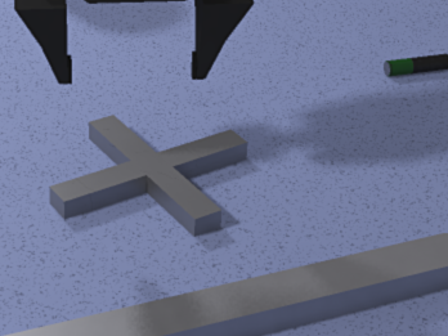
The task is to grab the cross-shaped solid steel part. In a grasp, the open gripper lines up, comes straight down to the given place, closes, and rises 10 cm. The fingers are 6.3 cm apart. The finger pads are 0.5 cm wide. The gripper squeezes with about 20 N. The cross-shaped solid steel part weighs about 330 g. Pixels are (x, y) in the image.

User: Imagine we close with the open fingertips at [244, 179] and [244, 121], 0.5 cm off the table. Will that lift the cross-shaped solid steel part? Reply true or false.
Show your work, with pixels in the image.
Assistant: Way in: clear.
The fingers overlap it by 0.6 cm from their tips.
They only catch its edge, so the first finger pushes it aside.
Answer: false
